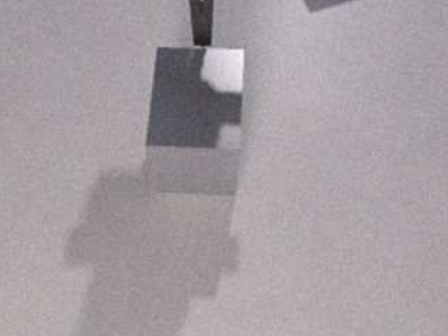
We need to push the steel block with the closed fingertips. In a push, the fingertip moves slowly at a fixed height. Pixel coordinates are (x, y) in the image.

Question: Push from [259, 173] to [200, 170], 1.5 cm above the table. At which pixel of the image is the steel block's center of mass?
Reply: [197, 123]

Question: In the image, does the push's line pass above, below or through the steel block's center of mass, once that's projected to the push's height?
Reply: Below it

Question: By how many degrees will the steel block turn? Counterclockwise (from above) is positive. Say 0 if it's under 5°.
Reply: -31
